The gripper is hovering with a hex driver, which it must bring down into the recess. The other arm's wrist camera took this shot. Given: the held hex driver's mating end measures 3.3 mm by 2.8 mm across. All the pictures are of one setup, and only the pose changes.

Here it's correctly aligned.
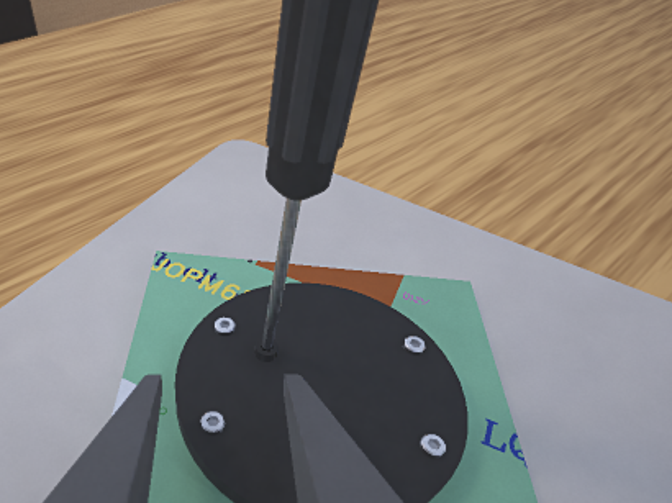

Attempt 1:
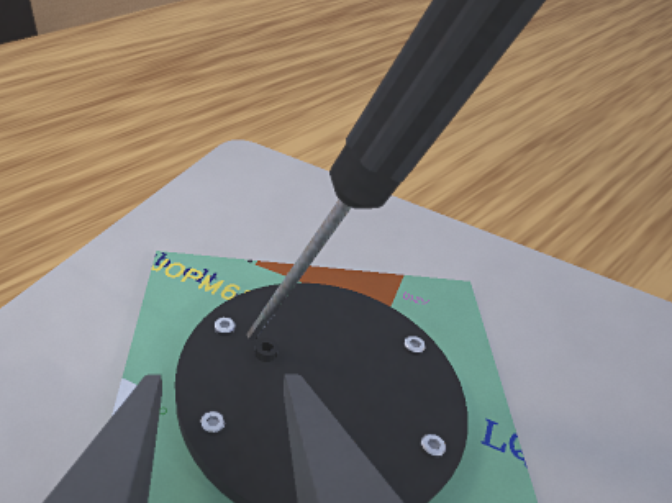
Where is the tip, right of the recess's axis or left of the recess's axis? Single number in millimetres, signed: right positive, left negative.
-4.9
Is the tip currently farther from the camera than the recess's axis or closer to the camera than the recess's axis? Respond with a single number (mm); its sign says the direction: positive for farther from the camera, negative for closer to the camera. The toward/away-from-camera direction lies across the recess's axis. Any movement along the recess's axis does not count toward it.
0.9
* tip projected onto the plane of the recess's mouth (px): (250, 341)
